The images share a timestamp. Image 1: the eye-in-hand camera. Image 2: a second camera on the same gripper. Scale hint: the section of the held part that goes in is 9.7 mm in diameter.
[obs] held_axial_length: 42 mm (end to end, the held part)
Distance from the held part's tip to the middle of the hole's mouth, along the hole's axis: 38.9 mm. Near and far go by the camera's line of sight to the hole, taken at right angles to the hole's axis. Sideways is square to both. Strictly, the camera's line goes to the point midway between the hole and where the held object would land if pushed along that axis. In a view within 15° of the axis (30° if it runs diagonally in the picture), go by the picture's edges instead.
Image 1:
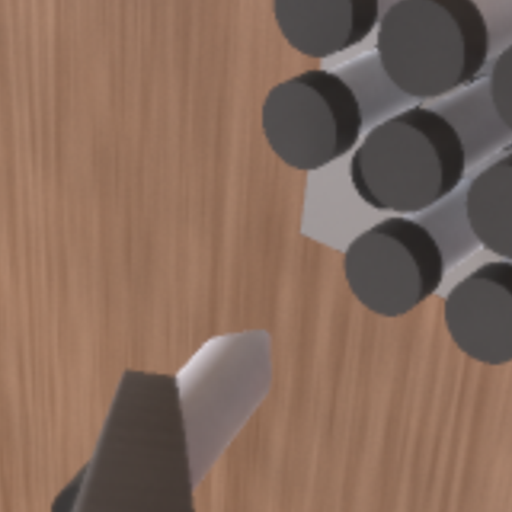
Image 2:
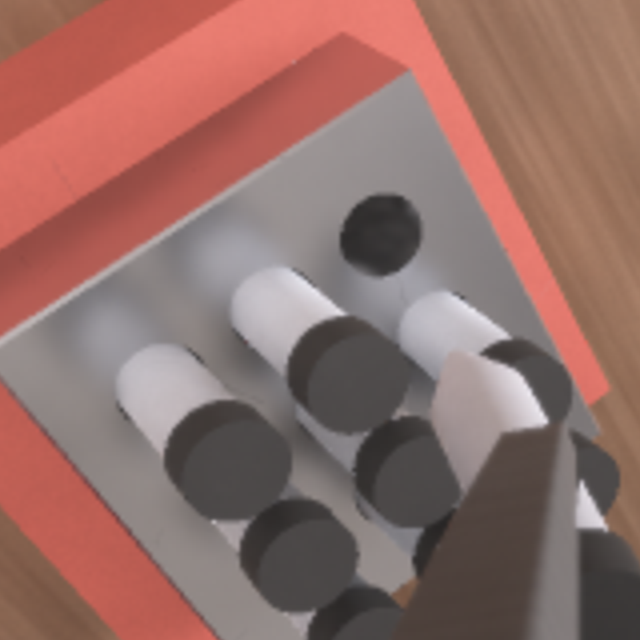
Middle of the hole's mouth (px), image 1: [380, 175]
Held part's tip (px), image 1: [262, 337]
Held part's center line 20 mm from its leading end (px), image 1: [194, 420]
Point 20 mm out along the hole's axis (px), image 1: [301, 222]
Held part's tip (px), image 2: [456, 359]
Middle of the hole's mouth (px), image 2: [381, 235]
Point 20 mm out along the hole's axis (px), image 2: [459, 292]
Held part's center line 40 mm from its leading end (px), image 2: [585, 612]
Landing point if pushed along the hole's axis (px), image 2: [301, 236]
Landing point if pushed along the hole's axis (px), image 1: [421, 230]

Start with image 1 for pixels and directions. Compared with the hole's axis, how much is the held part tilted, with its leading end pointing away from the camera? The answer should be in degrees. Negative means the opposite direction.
10

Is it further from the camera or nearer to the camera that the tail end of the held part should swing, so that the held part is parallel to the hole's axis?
Further

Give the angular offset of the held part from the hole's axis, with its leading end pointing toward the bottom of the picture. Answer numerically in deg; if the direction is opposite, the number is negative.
-10

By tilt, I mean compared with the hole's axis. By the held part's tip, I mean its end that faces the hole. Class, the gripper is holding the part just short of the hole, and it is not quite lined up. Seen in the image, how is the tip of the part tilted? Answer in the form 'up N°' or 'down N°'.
up 10°

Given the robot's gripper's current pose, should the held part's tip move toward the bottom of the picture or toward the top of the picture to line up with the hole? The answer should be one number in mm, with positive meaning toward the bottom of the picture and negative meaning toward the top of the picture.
-9.9

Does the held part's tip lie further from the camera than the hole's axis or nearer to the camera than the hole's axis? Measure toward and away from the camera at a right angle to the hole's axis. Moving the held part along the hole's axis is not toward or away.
Nearer
